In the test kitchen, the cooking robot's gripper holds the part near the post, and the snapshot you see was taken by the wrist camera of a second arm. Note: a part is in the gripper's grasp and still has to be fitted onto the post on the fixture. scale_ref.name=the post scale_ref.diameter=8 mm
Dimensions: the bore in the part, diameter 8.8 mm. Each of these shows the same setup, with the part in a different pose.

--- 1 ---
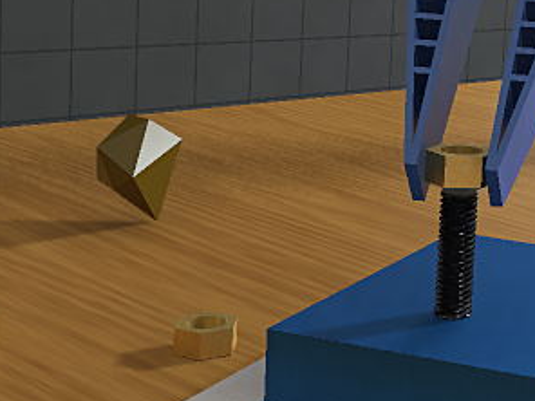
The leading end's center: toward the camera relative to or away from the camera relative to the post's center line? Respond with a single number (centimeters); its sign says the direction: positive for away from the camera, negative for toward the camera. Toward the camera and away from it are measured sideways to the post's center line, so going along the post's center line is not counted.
0.00

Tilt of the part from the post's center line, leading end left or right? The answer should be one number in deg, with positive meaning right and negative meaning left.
0

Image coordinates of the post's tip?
(459, 190)

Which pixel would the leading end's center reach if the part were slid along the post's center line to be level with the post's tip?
(459, 190)

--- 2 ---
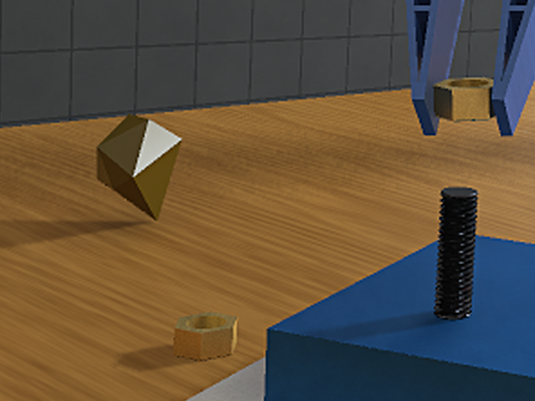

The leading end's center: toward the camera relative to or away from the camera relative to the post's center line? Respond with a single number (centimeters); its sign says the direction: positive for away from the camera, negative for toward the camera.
0.61

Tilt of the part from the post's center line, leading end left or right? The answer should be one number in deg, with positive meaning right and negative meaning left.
5

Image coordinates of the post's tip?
(459, 190)

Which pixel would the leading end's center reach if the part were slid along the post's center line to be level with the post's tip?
(465, 184)

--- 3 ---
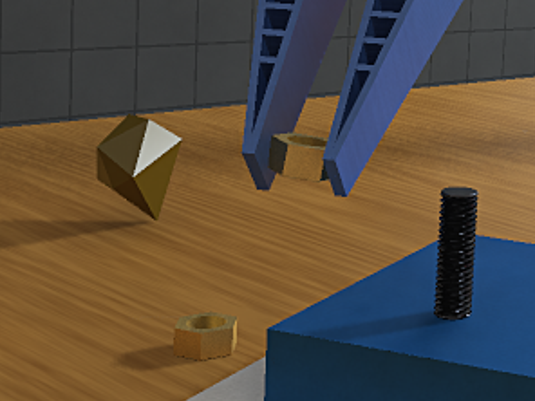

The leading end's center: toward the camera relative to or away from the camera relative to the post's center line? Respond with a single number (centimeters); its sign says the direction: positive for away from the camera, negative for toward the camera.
0.83

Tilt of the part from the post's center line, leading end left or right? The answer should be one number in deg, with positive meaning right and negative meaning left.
-8

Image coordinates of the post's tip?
(459, 190)

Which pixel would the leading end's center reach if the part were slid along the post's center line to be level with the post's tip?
(302, 178)

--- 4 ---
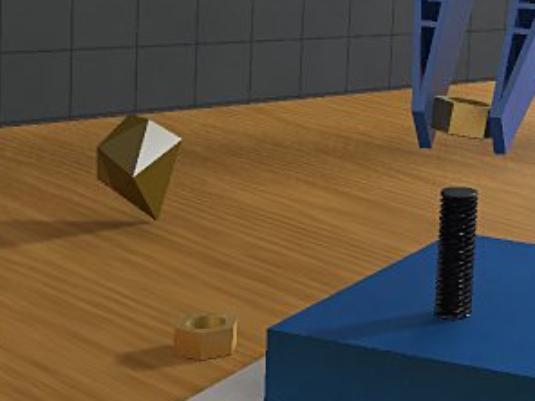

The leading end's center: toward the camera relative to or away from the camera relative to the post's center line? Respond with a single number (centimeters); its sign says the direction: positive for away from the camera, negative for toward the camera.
1.18

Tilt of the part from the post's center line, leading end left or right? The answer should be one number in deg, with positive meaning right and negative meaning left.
-8

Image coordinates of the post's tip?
(459, 190)

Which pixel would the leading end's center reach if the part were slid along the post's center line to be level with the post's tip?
(460, 178)

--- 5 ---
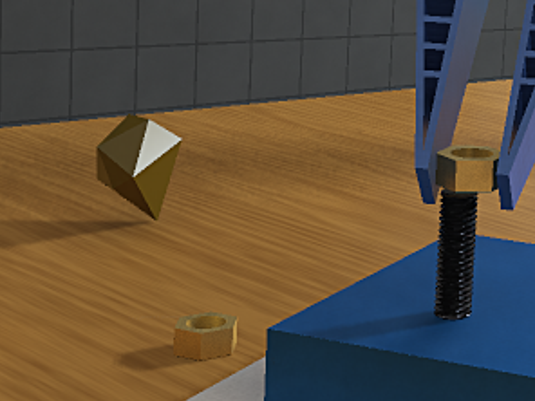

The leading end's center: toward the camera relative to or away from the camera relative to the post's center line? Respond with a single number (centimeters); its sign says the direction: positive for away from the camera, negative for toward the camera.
0.04

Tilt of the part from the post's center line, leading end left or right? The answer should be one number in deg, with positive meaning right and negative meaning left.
1

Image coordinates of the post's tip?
(459, 190)

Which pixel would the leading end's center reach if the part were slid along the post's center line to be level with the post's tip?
(470, 190)

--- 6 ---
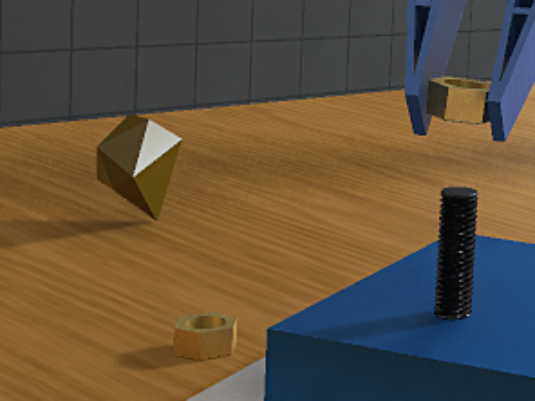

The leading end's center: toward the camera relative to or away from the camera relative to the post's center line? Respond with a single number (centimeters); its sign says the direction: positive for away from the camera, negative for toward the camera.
-0.31

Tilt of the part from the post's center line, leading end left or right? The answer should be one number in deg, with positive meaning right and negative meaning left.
-5

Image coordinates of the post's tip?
(459, 190)

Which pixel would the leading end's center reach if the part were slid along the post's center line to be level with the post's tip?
(456, 194)

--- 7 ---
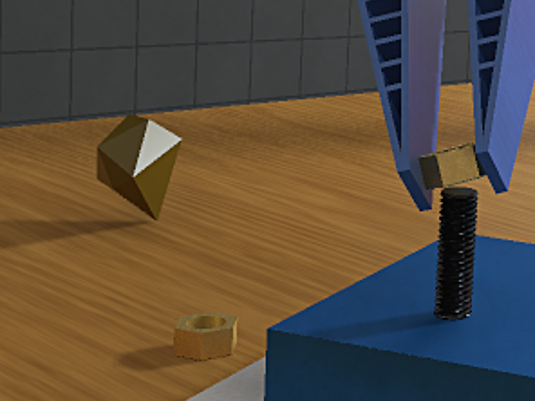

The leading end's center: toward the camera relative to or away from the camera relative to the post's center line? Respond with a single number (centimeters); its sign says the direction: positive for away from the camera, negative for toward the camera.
0.02

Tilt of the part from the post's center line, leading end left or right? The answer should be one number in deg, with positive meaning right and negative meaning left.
17

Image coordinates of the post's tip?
(459, 190)

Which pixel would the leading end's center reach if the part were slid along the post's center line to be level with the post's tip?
(459, 190)

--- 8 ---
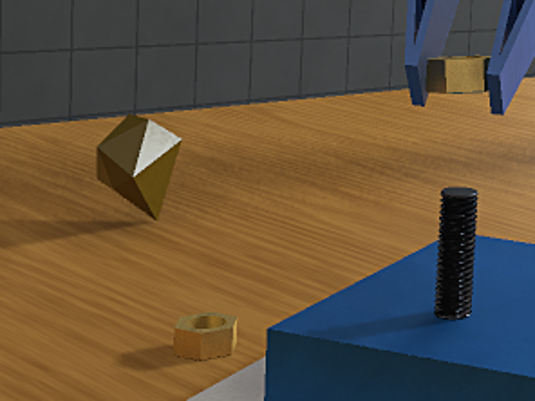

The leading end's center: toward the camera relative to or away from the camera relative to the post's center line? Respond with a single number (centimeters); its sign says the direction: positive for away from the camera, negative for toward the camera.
-0.31

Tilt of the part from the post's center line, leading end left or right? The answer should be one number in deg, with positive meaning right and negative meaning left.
5

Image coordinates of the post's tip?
(459, 190)

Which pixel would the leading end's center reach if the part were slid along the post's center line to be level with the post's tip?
(457, 194)
